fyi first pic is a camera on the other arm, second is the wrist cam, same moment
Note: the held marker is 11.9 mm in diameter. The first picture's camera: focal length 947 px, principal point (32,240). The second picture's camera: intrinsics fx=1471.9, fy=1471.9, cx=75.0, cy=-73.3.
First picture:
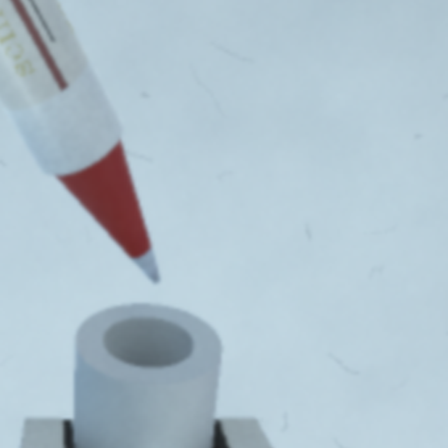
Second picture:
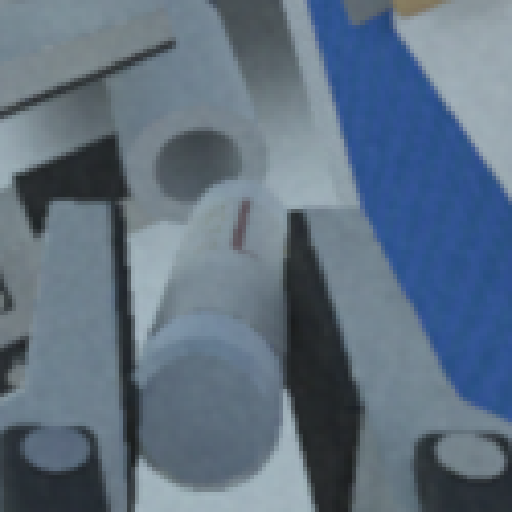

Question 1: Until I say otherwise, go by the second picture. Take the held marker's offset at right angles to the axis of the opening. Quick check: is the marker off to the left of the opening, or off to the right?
It's off to the right.

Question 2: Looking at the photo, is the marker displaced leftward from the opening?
No

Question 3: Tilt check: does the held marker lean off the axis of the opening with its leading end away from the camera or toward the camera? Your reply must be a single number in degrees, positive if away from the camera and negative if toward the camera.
28

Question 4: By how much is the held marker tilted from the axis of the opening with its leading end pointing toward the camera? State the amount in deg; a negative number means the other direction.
-28

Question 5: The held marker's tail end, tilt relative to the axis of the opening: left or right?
Left

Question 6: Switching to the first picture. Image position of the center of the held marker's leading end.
(157,281)

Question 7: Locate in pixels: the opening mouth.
(148,341)

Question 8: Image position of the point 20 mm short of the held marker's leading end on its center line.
(94,169)

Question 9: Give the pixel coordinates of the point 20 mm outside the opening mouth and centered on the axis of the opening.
(157,208)

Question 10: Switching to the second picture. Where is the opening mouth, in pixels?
(197,166)

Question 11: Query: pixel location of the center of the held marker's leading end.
(249,189)

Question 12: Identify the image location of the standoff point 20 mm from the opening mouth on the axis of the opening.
(224,260)

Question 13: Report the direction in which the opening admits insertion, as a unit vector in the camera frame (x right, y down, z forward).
[-0.09, -0.44, 0.89]

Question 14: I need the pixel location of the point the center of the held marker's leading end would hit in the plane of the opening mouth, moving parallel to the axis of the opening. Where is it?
(240,162)

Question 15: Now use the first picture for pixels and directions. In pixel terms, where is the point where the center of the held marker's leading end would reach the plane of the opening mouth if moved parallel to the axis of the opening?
(154,318)
